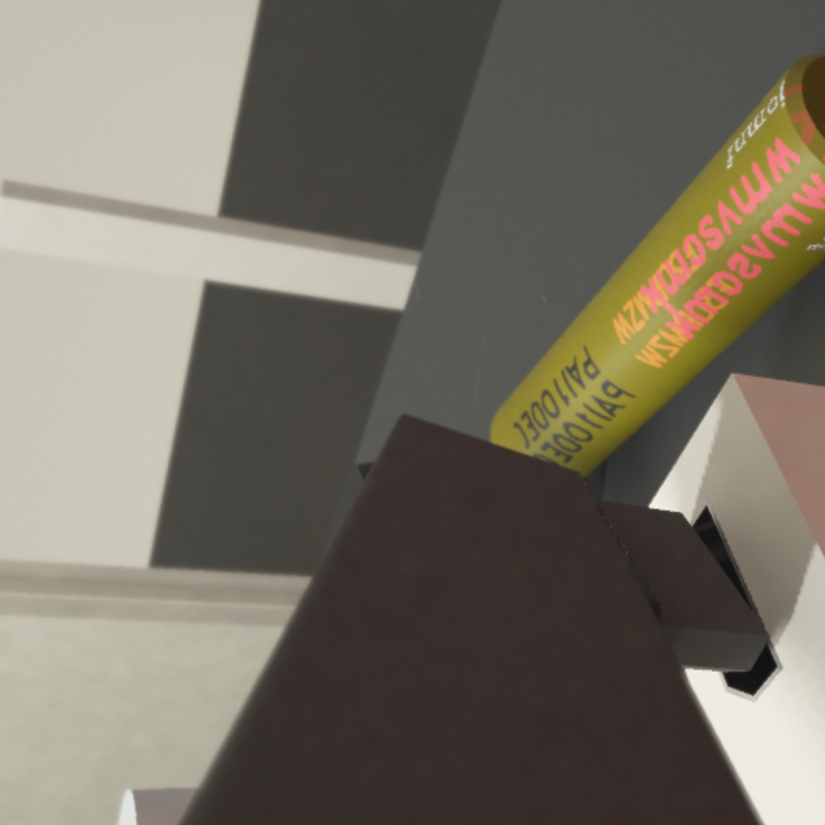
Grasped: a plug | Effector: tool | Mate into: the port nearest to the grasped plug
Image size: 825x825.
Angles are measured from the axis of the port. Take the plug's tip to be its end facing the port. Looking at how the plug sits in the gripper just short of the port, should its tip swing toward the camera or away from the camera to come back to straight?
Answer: Its tip should swing 3° toward the camera.
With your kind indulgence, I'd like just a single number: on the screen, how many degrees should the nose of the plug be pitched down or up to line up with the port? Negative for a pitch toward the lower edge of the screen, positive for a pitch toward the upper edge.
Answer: +3°
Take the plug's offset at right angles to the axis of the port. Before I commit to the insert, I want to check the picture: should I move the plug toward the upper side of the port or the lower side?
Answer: Move it toward the lower side in the picture.
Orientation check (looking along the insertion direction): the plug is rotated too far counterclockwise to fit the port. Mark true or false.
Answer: True
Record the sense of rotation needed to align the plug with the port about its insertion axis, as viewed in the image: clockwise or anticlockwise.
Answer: clockwise
